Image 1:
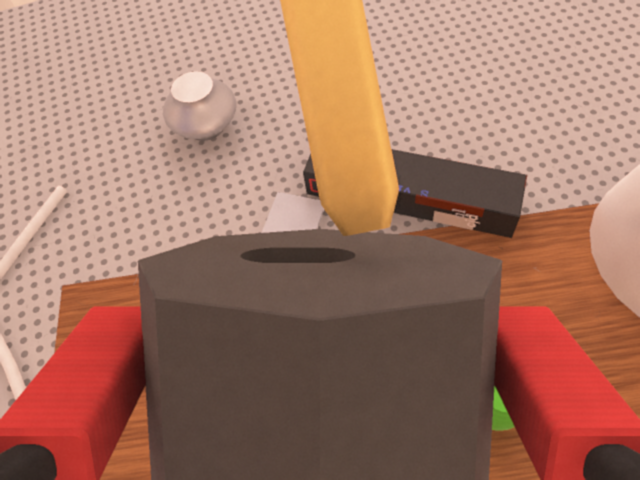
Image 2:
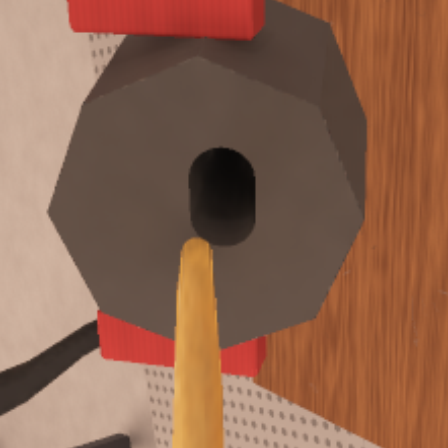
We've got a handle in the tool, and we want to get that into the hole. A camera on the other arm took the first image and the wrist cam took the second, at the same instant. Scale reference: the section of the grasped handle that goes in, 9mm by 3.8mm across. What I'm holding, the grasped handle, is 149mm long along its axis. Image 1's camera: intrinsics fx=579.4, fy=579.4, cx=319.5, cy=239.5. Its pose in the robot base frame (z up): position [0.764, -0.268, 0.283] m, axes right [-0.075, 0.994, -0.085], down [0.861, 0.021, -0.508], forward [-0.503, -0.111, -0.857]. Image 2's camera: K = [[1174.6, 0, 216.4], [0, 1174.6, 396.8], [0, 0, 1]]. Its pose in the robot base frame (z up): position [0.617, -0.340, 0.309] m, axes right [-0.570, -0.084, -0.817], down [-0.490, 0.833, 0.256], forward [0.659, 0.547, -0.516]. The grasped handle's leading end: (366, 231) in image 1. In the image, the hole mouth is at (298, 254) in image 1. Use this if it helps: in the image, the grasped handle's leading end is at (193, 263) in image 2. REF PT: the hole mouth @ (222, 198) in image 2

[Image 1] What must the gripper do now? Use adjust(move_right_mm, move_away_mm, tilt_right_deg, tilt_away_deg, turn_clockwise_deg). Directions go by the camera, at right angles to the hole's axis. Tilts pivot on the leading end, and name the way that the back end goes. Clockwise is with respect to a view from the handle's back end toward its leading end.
adjust(-8.0, 3.4, 12, -8, -9)
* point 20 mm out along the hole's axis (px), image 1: (296, 83)
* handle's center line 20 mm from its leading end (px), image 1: (331, 56)
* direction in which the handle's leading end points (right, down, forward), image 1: [0.20, 0.98, 0.05]
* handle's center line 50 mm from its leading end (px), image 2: (197, 401)
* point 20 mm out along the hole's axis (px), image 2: (203, 266)
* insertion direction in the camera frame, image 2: [0.11, -0.54, 0.84]
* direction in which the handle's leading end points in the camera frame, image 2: [-0.02, -0.36, 0.93]
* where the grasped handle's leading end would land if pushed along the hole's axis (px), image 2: (197, 252)
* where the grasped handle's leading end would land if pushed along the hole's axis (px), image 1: (365, 261)
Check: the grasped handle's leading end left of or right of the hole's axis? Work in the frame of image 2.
left
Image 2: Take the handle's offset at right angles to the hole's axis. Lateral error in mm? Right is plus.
-1 mm
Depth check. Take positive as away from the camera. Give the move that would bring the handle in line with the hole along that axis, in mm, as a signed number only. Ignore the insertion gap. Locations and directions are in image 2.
-9
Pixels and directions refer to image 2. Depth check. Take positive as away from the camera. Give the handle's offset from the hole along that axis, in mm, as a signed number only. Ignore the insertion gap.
+9
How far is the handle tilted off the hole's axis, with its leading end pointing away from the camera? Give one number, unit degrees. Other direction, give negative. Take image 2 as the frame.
13.3
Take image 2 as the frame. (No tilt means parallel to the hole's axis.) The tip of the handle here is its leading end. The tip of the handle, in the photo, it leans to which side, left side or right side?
left
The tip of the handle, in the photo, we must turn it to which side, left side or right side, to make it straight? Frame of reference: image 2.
right
